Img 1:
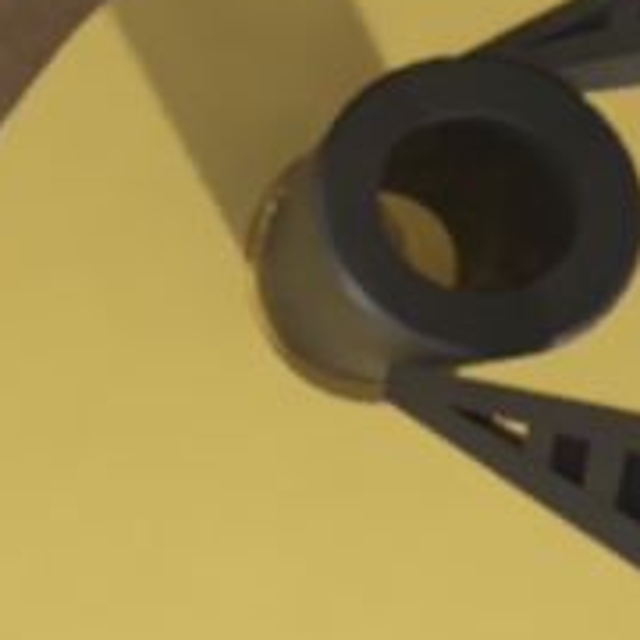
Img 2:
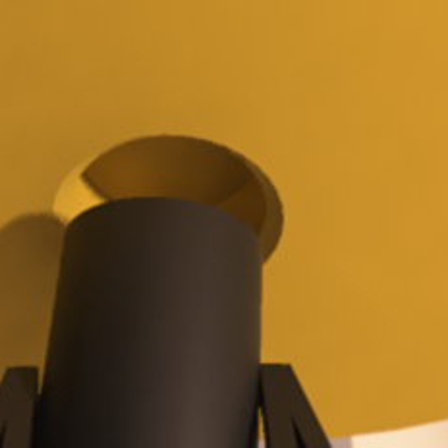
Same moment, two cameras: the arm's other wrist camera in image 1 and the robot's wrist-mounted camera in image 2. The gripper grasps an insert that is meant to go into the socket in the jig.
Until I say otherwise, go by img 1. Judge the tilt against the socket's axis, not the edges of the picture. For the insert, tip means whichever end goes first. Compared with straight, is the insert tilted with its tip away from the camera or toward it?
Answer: It's tilted with its tip away from the camera.
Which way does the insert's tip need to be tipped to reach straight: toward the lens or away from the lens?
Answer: Toward the lens, by 13.8°.
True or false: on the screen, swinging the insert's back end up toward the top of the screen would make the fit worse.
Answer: True
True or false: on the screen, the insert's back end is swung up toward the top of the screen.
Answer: True
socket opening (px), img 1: (371, 268)
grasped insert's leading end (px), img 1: (382, 260)
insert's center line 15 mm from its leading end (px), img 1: (423, 234)
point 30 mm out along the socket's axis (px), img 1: (562, 257)
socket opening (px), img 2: (168, 221)
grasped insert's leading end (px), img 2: (163, 247)
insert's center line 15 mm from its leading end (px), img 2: (152, 368)
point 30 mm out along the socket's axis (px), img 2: (162, 437)
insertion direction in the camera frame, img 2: [0.02, -0.56, 0.83]
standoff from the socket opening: 3 mm
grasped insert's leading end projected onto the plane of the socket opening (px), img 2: (163, 226)
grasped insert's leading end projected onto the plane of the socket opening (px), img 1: (365, 262)
